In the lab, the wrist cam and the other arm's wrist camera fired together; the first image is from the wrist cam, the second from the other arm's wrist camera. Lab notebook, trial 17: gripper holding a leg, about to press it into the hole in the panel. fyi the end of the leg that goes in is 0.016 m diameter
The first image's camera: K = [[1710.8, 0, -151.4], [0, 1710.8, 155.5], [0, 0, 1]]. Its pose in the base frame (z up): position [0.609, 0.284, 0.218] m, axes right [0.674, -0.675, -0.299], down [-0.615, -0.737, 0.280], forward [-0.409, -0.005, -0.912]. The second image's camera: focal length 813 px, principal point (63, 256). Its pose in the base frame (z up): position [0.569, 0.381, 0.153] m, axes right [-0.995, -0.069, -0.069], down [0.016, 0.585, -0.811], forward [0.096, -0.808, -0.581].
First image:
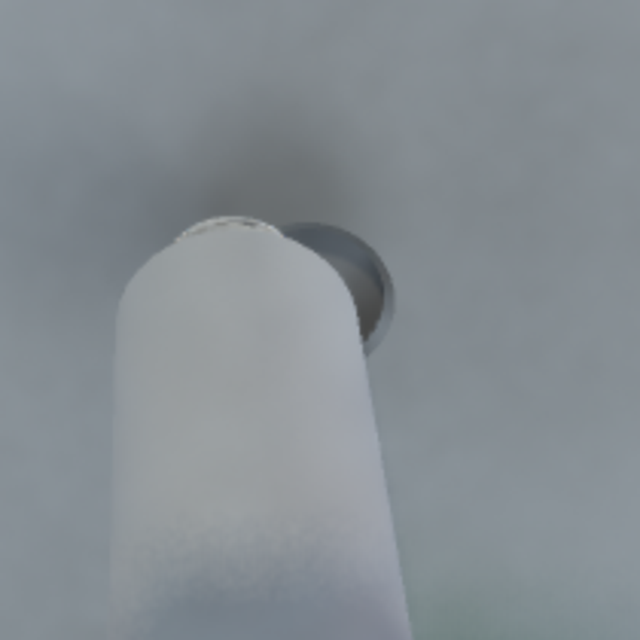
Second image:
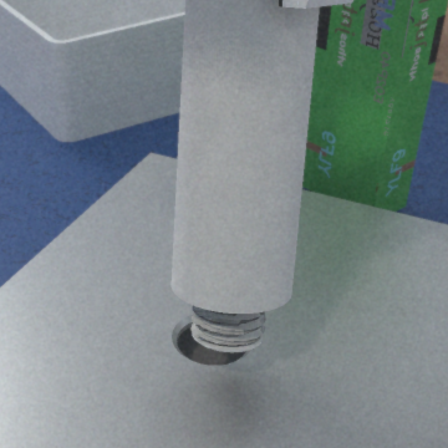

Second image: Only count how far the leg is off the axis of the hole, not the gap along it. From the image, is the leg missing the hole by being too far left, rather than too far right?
No

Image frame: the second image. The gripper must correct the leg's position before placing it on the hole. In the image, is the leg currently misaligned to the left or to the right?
To the right
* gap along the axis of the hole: 9.3 mm
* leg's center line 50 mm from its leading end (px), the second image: (243, 109)
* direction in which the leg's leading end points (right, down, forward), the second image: [0.01, 0.93, 0.38]
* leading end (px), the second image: (227, 336)
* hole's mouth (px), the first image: (310, 299)
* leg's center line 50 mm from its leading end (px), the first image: (252, 575)
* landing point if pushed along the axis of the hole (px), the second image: (225, 367)

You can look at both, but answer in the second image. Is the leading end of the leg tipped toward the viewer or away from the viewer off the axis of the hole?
toward

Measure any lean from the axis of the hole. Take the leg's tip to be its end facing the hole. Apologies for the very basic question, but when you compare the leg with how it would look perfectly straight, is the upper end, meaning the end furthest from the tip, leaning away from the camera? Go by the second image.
Yes
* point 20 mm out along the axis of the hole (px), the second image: (215, 269)
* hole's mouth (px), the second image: (212, 337)

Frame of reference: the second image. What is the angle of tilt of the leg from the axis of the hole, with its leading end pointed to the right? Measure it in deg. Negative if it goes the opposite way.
-1
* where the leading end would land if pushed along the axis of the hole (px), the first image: (238, 246)
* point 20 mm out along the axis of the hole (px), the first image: (300, 365)

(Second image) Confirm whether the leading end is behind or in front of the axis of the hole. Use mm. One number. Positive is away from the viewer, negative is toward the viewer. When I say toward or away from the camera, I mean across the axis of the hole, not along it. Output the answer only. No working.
-9.8

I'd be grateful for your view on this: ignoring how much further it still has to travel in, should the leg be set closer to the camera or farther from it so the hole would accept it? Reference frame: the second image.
farther
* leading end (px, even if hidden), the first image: (231, 272)

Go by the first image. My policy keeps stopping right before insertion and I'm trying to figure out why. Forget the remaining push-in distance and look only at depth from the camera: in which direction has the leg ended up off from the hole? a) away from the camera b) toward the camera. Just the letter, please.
b

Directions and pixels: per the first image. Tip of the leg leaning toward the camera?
Yes

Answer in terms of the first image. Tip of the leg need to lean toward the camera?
No

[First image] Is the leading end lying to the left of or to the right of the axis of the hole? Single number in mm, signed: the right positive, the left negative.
-9.2

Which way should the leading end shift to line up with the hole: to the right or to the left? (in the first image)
right
